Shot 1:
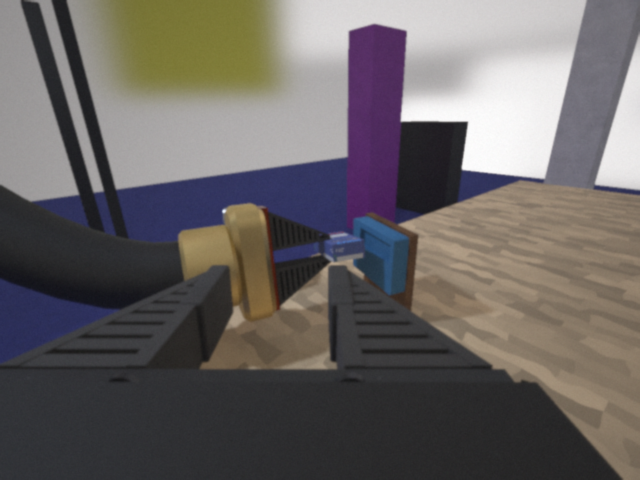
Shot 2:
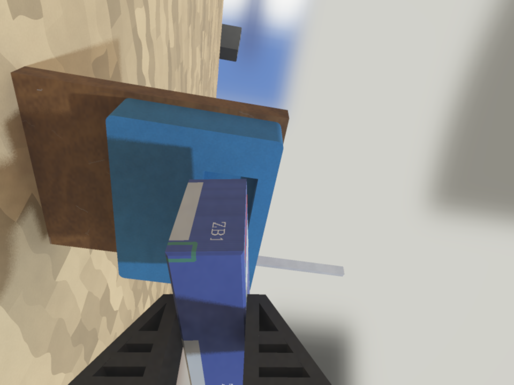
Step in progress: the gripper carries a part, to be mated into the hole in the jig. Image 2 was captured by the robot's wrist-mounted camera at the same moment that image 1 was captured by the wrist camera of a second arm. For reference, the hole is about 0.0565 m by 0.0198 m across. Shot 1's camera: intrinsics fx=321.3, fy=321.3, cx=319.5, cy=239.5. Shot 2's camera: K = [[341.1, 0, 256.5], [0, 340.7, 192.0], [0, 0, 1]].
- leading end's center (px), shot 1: (353, 243)
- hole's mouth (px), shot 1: (373, 244)
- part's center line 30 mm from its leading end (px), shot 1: (326, 247)
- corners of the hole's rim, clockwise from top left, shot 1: (360, 227), (390, 245), (389, 264), (359, 244)
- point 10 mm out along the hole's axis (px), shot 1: (365, 246)
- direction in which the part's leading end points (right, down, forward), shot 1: [0.94, -0.14, 0.31]
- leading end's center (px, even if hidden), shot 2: (223, 247)
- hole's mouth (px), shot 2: (222, 234)
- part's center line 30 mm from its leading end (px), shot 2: (214, 320)
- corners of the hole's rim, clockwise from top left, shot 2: (203, 170), (258, 179), (237, 283), (193, 278)
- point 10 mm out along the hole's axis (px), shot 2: (219, 251)
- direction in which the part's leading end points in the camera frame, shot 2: [-0.01, -0.51, 0.86]
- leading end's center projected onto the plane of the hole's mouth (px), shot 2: (227, 214)
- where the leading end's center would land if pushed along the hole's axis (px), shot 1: (368, 240)
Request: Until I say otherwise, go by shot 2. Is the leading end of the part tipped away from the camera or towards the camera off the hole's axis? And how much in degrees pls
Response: away, 3°
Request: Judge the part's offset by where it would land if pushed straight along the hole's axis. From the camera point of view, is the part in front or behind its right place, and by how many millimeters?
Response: In front, 10.5 mm
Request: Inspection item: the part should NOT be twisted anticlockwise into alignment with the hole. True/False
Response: True
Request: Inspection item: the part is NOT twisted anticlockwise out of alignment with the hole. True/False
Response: False
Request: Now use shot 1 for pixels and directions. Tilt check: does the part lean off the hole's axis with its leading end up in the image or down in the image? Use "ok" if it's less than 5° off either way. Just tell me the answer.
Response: ok
